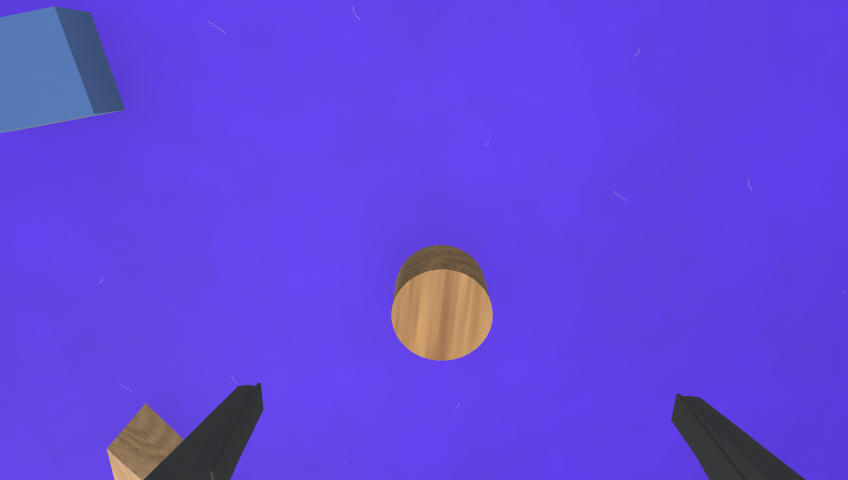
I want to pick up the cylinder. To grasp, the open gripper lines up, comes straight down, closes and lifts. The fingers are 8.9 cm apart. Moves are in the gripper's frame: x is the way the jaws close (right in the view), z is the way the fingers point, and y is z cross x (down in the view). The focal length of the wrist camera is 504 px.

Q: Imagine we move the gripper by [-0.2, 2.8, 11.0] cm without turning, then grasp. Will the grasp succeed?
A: Yes.

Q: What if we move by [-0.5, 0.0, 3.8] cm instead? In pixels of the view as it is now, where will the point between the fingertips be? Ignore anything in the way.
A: [440, 318]

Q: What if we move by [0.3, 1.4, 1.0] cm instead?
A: [473, 424]

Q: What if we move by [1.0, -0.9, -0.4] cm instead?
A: [519, 375]
